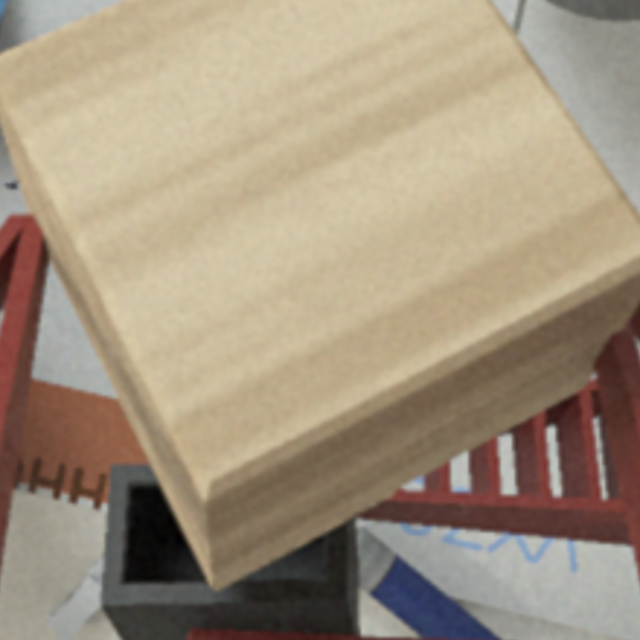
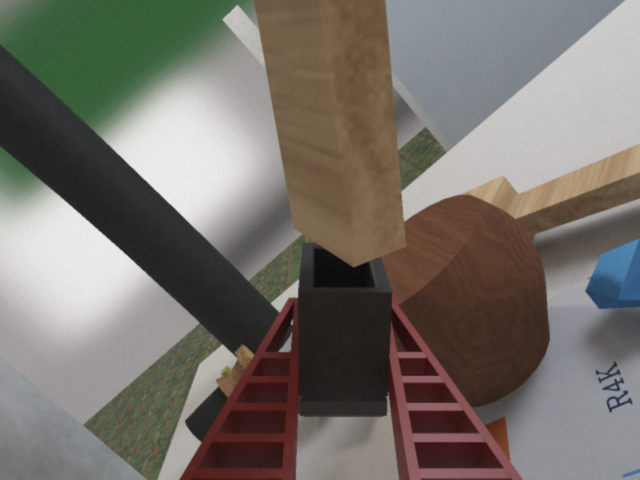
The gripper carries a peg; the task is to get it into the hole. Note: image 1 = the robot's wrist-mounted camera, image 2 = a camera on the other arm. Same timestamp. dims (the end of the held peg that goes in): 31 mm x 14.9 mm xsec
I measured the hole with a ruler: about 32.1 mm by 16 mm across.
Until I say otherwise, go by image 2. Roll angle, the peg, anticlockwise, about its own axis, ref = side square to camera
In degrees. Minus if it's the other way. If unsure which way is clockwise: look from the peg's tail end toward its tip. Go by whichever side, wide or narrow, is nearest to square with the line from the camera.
28
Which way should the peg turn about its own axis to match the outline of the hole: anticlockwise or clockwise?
Clockwise
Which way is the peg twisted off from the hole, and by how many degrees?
Counterclockwise, 28°
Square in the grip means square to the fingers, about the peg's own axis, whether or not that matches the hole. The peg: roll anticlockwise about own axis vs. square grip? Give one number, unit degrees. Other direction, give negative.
28
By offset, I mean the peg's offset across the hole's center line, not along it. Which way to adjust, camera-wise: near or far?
Far.
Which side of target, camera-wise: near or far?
Near.
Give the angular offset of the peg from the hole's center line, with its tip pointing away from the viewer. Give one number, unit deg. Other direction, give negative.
7
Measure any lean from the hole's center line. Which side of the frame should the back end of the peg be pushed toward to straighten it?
Right
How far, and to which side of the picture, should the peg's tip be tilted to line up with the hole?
8° to the left
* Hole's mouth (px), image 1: (225,530)
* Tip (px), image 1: (283,499)
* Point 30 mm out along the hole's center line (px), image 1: (200,458)
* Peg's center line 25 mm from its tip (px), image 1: (287,459)
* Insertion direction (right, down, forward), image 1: [0.11, 0.59, 0.80]
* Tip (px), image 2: (345,236)
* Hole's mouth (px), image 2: (342,264)
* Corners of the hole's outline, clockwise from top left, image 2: (314,246), (365,246), (376,286), (312,286)
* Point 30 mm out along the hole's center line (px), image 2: (343,158)
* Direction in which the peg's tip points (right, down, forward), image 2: [0.14, 0.90, 0.41]
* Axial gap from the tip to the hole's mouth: 11.5 mm
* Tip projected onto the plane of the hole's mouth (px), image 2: (345,278)
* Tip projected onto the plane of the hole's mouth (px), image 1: (290,525)
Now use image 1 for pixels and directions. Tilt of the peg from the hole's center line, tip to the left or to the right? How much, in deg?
Left, 4°
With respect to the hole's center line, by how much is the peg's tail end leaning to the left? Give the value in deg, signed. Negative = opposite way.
-4
